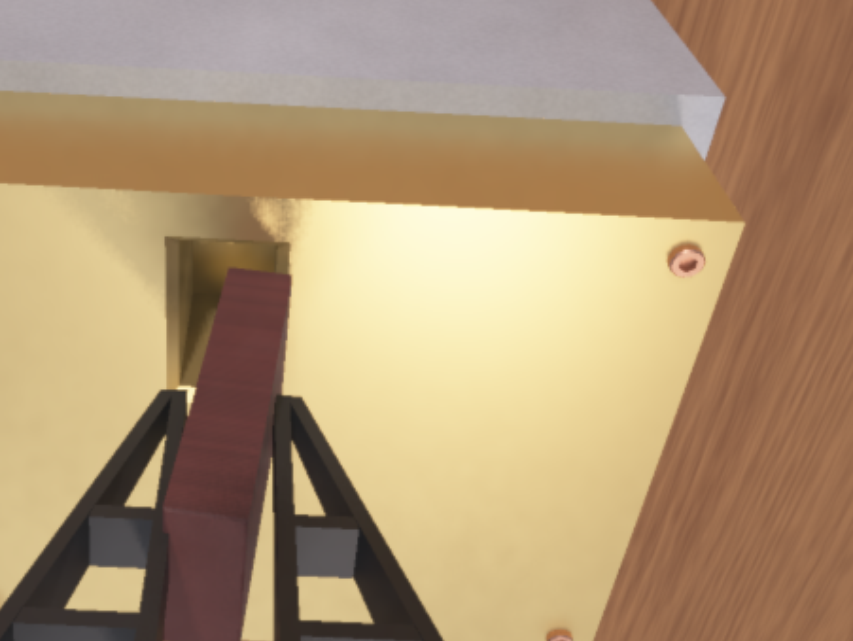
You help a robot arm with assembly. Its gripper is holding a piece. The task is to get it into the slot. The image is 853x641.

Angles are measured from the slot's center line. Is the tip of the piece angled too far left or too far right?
Too far right

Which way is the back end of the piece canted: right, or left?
It's canted left.

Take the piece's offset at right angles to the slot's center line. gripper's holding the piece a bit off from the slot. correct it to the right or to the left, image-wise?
to the left

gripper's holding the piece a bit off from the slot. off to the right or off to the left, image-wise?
to the right

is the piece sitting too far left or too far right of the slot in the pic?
too far right
